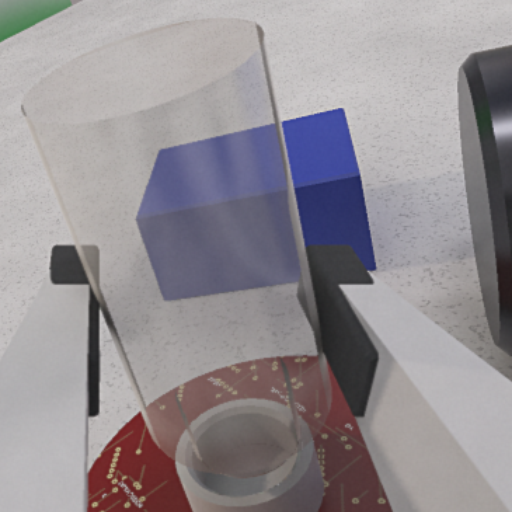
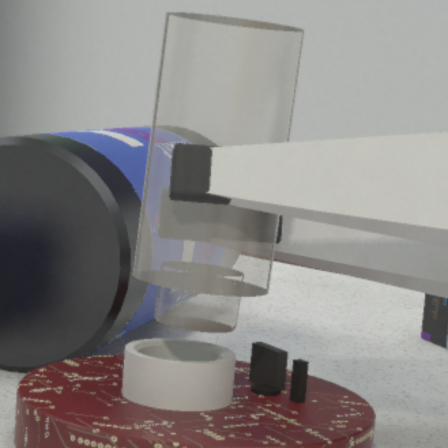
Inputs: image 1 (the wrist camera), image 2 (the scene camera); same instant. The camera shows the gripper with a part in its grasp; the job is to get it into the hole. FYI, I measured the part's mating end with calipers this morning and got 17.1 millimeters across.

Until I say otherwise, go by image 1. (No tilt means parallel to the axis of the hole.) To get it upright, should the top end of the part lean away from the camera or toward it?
away
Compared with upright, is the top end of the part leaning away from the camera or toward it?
toward
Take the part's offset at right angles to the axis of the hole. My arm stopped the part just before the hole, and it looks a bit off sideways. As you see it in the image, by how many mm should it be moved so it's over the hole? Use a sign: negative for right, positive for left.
+1.3 mm
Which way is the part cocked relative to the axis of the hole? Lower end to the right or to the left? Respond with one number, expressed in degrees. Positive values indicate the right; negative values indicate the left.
-1
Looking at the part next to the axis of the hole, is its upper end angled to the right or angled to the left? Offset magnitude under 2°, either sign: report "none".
none
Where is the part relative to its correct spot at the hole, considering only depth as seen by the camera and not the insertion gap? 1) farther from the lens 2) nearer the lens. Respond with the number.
2
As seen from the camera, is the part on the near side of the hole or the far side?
near
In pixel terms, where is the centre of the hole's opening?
(242, 448)
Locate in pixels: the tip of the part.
(245, 434)
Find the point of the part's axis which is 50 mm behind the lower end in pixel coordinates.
(164, 156)
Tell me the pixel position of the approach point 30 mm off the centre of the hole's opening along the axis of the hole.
(194, 303)
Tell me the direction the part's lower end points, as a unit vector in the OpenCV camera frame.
[0.31, 0.82, 0.49]
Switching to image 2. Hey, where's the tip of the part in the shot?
(195, 324)
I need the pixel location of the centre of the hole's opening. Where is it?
(180, 350)
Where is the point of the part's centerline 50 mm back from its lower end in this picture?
(227, 80)
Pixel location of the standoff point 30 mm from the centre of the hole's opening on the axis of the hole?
(191, 205)
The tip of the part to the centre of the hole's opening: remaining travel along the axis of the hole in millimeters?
5.4 mm
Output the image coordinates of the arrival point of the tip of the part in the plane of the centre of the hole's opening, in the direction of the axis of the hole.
(193, 350)
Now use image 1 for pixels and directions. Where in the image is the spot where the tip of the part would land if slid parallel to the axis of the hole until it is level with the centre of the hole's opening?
(253, 458)
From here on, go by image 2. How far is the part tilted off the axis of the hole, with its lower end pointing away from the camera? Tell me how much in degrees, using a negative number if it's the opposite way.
-1
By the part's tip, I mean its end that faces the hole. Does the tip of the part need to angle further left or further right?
Further right
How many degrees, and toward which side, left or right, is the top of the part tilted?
3 degrees, right
